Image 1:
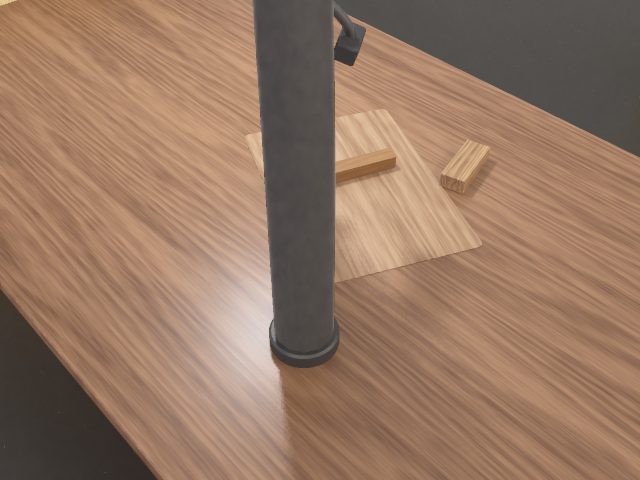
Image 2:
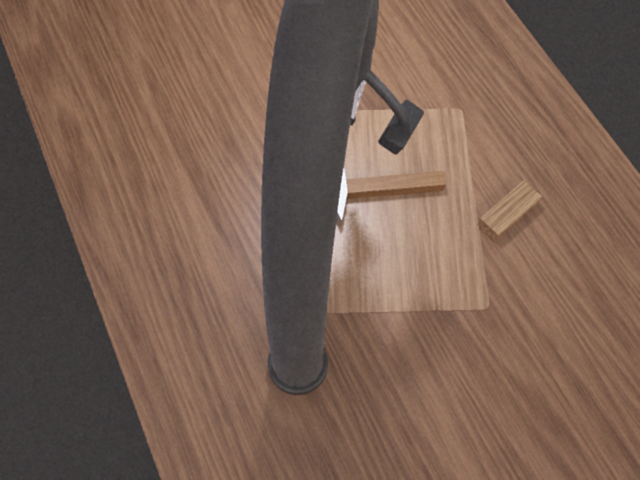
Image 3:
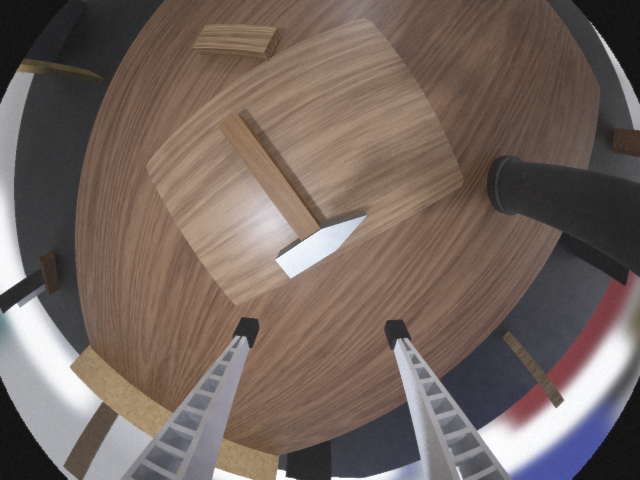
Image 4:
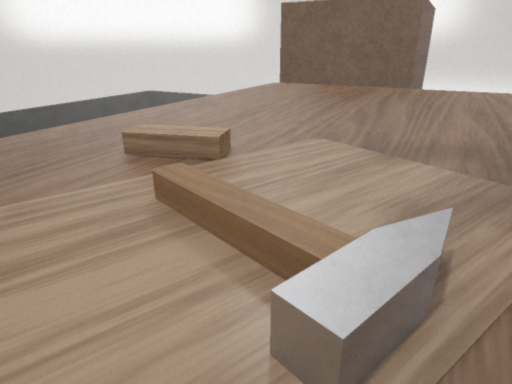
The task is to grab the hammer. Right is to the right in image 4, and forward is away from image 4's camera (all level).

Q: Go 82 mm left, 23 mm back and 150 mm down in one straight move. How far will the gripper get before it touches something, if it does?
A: About 150 mm
